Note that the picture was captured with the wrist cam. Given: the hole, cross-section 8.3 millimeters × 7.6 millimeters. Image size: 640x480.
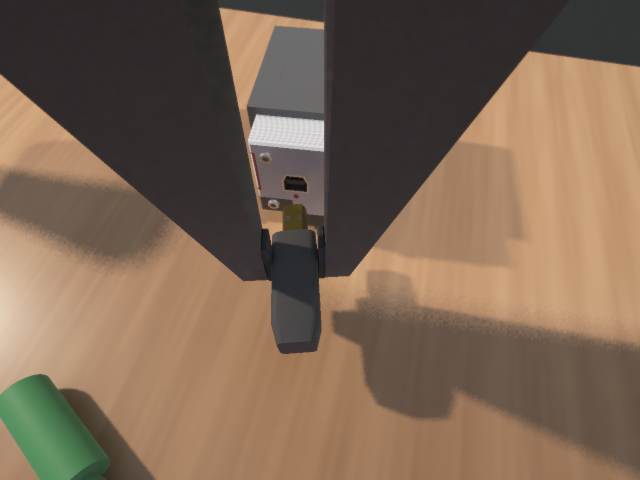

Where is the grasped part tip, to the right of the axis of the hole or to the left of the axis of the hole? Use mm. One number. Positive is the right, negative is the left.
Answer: 1.7
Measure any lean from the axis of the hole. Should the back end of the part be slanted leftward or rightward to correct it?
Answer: It should be slanted leftward.
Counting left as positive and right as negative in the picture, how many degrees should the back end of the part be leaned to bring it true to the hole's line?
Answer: 10.3°
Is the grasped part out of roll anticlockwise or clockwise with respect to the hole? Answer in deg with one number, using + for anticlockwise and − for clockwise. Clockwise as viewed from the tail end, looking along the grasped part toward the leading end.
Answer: 3.2
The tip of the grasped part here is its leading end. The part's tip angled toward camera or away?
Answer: away
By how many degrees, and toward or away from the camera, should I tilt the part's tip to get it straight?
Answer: 2.1 degrees, toward the camera.
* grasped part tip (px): (294, 210)
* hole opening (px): (295, 183)
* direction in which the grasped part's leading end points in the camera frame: [-0.06, -0.85, 0.53]
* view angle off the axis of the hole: 50.3°
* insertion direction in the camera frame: [0.13, -0.84, 0.53]
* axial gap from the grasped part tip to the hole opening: 11.7 mm
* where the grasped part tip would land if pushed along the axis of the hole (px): (300, 184)
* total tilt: 10.5°
